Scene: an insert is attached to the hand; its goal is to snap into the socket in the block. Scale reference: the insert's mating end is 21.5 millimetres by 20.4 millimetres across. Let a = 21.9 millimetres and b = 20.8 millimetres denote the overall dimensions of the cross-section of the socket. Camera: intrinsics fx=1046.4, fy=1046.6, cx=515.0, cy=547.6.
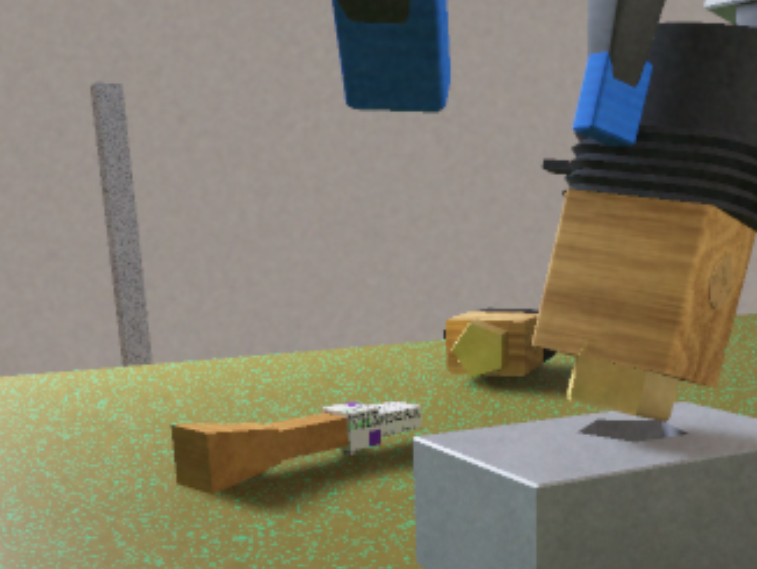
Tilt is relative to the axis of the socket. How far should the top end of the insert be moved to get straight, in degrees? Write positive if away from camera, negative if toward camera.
-10.0°

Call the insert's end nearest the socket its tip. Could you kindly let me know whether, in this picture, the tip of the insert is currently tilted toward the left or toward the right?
The tip is tilted toward the left.

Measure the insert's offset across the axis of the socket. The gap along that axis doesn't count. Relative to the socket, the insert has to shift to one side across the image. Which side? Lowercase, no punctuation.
right

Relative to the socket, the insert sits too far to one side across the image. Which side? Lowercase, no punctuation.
left

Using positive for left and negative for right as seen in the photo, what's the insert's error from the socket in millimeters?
+4 mm
